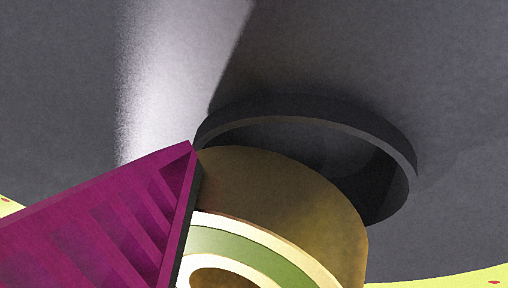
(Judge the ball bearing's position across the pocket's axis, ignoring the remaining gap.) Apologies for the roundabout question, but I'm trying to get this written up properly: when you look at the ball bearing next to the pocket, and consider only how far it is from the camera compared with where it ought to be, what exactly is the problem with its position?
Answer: It's too far from the camera
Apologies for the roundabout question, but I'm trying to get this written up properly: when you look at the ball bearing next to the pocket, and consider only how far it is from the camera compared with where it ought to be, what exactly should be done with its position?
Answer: Move it closer to the camera
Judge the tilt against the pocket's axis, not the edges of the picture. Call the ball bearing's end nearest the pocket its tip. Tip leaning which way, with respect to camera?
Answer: Away from the camera.
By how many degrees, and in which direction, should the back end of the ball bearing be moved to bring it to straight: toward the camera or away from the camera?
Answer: 16°, away from the camera
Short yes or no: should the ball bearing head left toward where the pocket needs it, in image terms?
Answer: No
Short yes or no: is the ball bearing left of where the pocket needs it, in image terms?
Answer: Yes
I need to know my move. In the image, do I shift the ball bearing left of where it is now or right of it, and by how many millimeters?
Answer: Right of it, 6 mm
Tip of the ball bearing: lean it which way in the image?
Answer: Left
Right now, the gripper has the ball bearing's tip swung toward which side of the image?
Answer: Right
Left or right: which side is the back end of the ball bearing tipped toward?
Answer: Left
